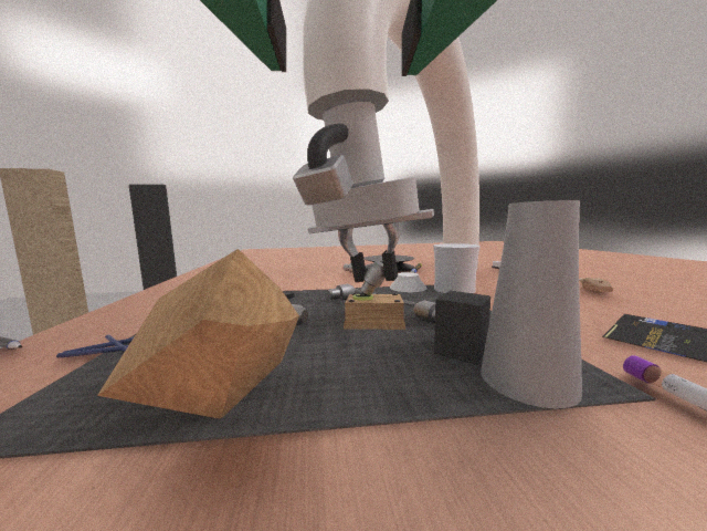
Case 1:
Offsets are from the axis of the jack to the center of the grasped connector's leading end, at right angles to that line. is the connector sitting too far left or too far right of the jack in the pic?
too far right
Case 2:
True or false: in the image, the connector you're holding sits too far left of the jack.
False
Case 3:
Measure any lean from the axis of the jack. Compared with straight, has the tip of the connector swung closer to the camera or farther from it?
farther
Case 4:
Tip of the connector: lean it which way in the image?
Right
